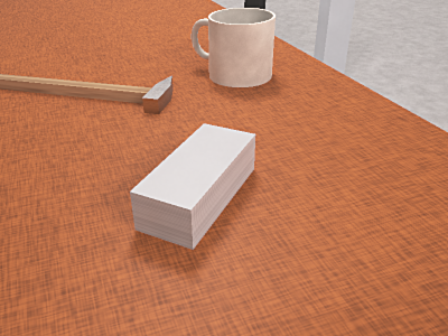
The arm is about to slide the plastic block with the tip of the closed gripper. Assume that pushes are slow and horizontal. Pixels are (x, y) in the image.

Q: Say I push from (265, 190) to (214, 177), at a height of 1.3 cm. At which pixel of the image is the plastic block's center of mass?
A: (199, 179)

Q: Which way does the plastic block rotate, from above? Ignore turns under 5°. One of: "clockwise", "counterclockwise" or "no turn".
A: counterclockwise
